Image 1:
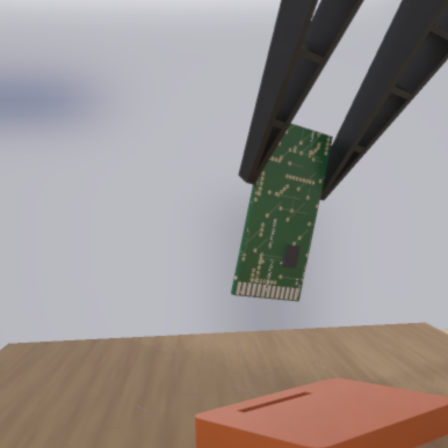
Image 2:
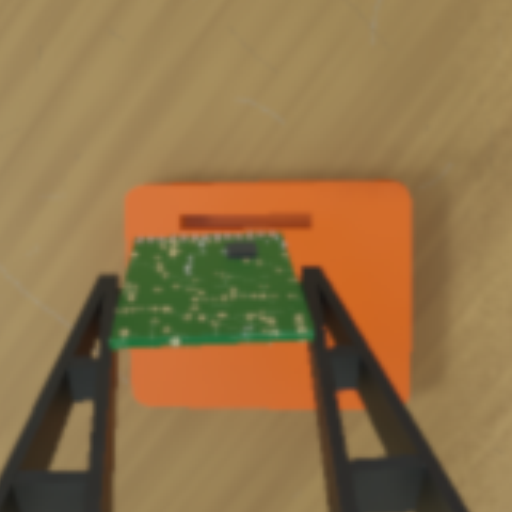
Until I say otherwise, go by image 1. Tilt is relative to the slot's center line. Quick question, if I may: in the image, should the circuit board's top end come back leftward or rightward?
It should come back 13° leftward.

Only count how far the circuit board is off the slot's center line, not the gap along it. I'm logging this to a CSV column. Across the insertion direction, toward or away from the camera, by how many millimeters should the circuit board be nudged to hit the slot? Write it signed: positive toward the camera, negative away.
-1.5

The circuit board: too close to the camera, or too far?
Too close

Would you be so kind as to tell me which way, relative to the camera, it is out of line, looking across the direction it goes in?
Toward the camera

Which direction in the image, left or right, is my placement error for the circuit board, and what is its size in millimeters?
Left, 1.9 mm
